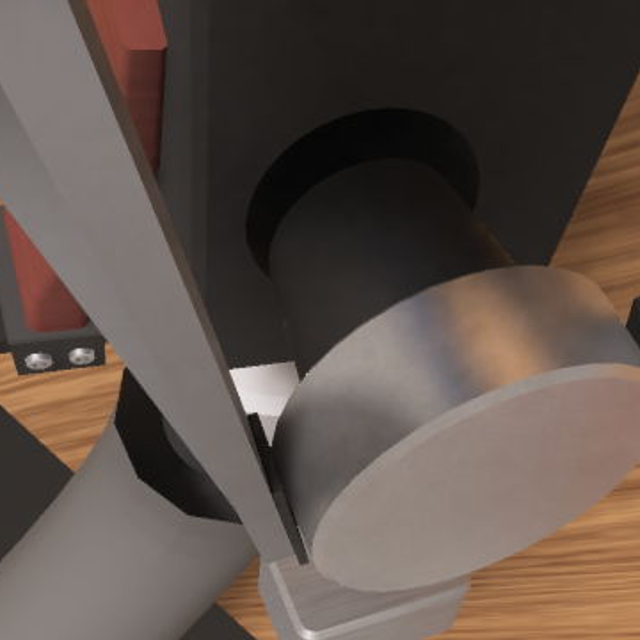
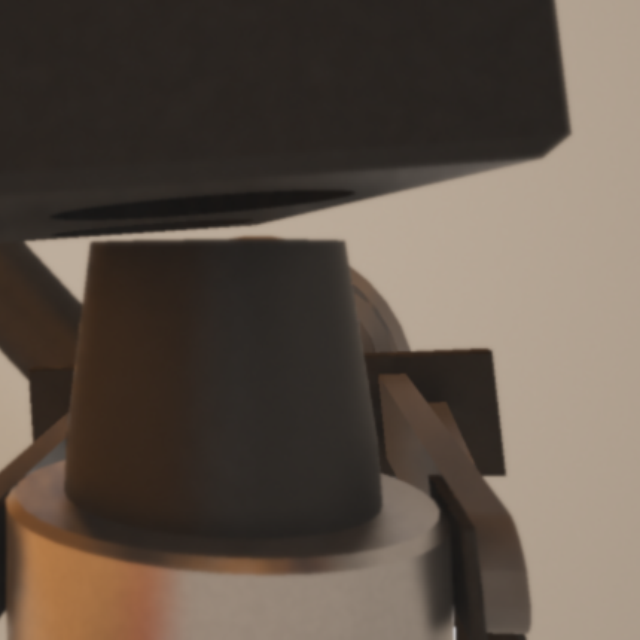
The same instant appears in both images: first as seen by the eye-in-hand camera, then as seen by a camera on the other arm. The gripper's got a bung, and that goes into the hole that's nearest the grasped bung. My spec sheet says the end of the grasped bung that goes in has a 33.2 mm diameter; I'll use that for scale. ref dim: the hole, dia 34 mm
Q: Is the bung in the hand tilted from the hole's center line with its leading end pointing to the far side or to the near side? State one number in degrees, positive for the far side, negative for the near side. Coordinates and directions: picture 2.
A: 0
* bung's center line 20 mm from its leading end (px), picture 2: [217, 423]
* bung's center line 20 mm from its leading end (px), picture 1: [422, 353]

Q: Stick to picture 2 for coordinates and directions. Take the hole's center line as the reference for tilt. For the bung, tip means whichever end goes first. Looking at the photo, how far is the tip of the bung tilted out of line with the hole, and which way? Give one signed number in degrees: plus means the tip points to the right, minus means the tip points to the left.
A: 4°

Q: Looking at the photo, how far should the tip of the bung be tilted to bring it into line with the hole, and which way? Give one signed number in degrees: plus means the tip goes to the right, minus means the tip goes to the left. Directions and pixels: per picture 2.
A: -4°
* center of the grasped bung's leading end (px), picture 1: [365, 242]
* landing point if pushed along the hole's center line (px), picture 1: [356, 221]
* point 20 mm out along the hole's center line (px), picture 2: [213, 385]
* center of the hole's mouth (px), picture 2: [198, 206]
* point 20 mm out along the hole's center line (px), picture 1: [412, 324]
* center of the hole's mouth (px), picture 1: [366, 214]
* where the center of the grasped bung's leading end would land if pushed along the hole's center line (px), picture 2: [211, 205]

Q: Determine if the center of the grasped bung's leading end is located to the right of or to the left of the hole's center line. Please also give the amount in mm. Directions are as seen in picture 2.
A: 1.4 mm right
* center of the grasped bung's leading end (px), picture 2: [214, 241]

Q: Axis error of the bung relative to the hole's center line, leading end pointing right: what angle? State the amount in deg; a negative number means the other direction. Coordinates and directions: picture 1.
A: -4

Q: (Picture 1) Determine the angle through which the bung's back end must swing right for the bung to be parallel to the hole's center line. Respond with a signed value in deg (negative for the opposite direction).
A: -4

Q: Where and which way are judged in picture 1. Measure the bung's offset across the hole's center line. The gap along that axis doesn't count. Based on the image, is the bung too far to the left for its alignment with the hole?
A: Yes

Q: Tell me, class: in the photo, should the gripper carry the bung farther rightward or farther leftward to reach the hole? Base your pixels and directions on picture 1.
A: It should carry it farther rightward.
